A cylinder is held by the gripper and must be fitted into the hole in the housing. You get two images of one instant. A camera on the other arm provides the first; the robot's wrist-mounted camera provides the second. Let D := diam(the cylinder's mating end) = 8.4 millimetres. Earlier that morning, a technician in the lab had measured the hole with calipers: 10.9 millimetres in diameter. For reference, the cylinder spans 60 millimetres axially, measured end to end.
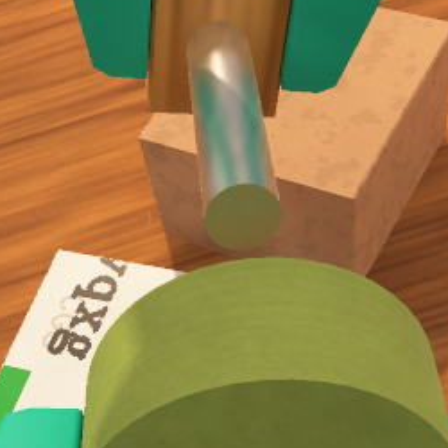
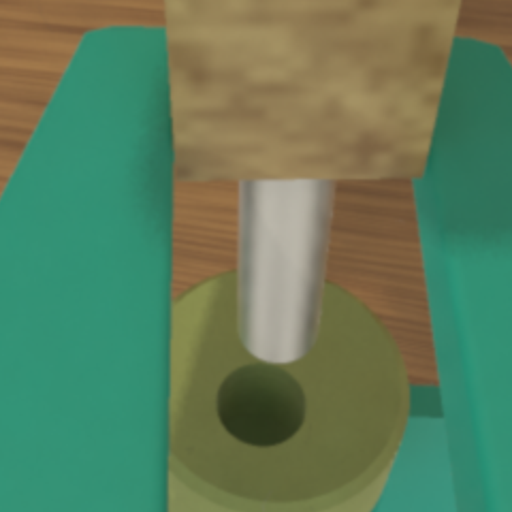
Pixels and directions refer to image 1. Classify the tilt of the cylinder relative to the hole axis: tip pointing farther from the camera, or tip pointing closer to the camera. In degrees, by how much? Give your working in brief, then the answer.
Tip at (243, 218)
50 mm back along its center line: (211, 8)
If it were straight, that would be at (226, 8)
The difference has a component of 2.0 px closer to the camera
At about 7.26 px/mm, that's 2.0 / 7.26 = 0.3 mm
Its back end leans asin(0.3 / 50) = 0° that way
=> 0°
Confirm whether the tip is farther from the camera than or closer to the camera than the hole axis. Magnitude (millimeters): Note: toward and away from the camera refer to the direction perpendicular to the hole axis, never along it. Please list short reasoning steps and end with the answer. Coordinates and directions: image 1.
Image 1: tip at (243, 218), hole at (247, 363)
Image 2: tip at (278, 326), hole at (261, 403)
Let g be the gap along the axis, d the offset away from image 1's camera, and s the offset to the right in image 1
s ≈ 0.6 mm
In image 1 it looks 15.6 mm out along the axis: 0.68 g - 0.73 d = 15.6
In image 2 it looks 8.1 mm out along the axis: 0.44 g + 0.9 d - 0.02 s = 8.1
Solving: g = 21.4 mm, d = -1.4 mm
=> closer, 1.4 mm
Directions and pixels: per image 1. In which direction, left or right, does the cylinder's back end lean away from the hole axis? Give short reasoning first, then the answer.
Tip at (243, 218)
50 mm back along its center line: (211, 8)
If it were straight, that would be at (226, 8)
The difference has a component of 15.4 px left
At about 7.1 px/mm, that's 15.4 / 7.1 = 2.2 mm
Its back end leans asin(2.2 / 50) = 3° that way, so its tip points right
=> left
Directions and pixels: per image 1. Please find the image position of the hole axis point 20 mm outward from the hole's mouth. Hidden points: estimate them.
(238, 237)
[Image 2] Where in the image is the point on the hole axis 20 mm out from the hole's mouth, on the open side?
(273, 320)
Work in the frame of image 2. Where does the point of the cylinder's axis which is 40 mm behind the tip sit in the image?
(294, 66)
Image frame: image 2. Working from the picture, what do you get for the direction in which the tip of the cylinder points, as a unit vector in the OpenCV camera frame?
[0.03, 0.62, 0.78]
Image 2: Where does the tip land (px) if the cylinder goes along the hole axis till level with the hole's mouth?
(264, 415)
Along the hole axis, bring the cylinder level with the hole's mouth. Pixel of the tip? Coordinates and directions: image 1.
(253, 351)
